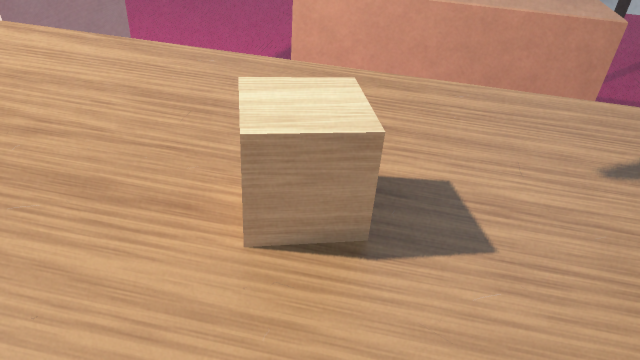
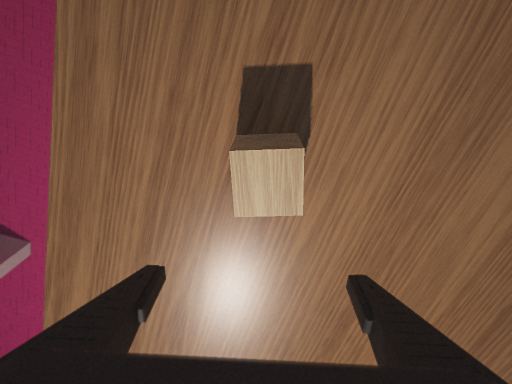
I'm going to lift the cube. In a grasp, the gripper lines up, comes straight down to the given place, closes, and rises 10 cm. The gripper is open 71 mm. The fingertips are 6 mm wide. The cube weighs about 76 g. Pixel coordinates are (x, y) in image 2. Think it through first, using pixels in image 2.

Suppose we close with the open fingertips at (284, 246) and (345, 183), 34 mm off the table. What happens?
Way in: clear.
Between the pads: nothing. They close 11 mm to the side of it.
Answer: The fingers miss it, and close on air.
